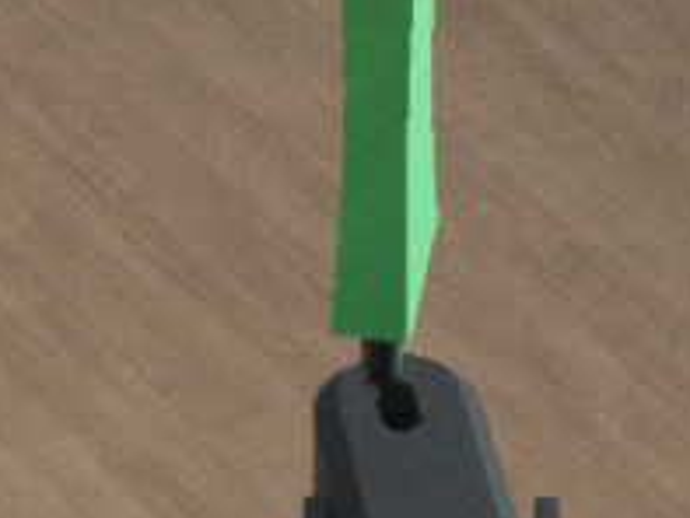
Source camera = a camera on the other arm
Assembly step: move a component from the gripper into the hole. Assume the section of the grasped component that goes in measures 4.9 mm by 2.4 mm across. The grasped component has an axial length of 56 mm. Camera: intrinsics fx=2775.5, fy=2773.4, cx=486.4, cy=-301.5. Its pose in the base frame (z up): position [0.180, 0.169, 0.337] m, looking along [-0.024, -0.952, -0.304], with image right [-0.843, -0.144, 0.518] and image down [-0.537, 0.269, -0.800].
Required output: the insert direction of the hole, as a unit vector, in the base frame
[-0.46, -0.17, -0.87]
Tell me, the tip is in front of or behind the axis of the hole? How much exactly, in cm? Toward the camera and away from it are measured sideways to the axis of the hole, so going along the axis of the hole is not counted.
0.0 cm
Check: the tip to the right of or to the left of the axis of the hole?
left
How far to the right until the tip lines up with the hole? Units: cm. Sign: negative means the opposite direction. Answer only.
0.1
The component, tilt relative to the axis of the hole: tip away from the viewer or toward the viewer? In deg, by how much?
1 deg away
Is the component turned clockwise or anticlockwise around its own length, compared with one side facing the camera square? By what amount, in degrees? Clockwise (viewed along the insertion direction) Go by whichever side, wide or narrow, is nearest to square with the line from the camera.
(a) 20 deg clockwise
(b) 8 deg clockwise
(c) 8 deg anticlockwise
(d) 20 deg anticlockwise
b
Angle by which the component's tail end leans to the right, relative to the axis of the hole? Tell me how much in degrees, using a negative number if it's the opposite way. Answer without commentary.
0
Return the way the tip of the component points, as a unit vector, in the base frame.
[-0.46, -0.19, -0.87]
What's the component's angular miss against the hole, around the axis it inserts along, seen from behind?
19 degrees clockwise
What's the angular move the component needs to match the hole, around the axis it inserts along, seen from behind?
19 degrees counterclockwise
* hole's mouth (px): [398, 405]
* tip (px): [382, 364]
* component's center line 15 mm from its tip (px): [386, 177]
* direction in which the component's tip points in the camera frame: [-0.03, 0.89, 0.46]
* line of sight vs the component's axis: 49 deg
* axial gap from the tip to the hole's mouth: 0.4 cm
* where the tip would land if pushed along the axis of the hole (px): [381, 407]
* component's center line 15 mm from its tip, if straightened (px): [386, 173]
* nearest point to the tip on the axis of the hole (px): [399, 361]
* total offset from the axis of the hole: 0.1 cm
